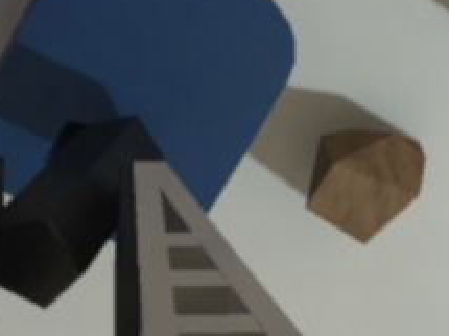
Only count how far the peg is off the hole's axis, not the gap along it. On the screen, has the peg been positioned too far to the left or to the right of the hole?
It has been positioned too far to the right.
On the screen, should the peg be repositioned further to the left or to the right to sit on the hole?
It should be repositioned further to the left.
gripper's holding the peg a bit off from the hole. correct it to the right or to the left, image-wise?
to the left
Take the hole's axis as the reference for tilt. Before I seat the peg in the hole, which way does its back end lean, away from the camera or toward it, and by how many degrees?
Toward the camera, by 3 degrees.
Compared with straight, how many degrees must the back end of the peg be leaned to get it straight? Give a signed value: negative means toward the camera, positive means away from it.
+3°
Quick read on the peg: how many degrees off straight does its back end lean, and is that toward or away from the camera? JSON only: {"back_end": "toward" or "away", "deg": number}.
{"back_end": "toward", "deg": 3}
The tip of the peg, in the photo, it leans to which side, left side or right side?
right
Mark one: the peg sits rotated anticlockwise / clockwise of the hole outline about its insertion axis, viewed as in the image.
anticlockwise
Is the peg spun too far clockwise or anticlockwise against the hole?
anticlockwise
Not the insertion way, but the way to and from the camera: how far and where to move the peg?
3.1 mm farther from the camera
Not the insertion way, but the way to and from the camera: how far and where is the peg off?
3.1 mm too close to the camera
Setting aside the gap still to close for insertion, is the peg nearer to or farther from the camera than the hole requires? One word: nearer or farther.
nearer
